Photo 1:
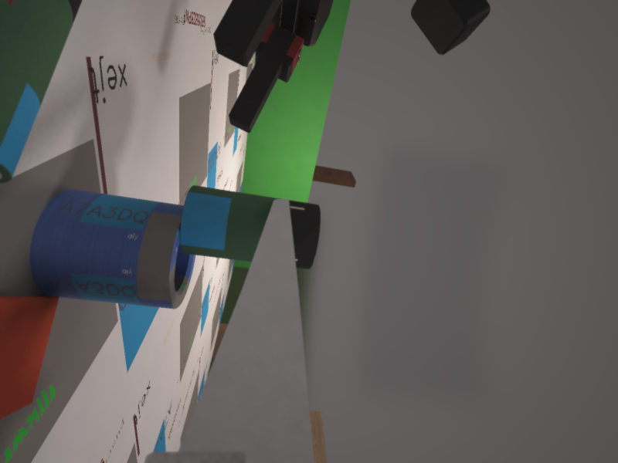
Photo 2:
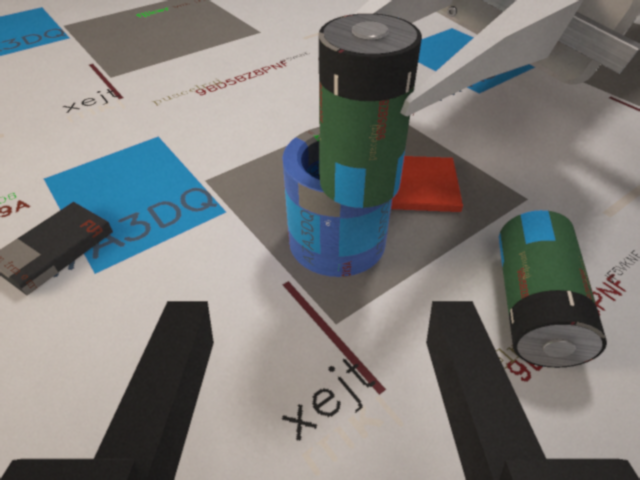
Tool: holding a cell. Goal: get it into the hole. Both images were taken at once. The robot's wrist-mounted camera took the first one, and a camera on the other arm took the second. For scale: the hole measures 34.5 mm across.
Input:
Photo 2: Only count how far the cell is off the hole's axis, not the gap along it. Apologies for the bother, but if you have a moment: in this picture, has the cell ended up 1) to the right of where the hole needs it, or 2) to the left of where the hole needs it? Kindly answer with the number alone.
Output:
1
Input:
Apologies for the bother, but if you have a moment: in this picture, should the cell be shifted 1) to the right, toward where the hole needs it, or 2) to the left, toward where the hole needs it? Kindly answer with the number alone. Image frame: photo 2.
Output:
2
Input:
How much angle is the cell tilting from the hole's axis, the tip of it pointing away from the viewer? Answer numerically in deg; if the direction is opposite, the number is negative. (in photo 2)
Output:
0
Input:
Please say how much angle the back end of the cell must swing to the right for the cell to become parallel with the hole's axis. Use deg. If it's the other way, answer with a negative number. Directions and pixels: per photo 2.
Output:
0
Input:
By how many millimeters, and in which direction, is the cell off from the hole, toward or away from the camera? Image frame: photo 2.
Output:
17 mm toward the camera
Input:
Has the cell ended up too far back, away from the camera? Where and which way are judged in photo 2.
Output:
No
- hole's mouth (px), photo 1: (185, 257)
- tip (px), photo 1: (189, 219)
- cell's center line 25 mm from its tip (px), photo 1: (241, 226)
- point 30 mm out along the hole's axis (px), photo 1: (246, 264)
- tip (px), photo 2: (359, 181)
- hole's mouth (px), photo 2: (339, 155)
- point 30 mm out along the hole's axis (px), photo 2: (341, 93)
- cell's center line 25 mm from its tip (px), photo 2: (363, 129)
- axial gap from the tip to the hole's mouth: 0 mm
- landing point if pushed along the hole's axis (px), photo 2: (359, 181)
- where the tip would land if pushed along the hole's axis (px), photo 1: (188, 219)
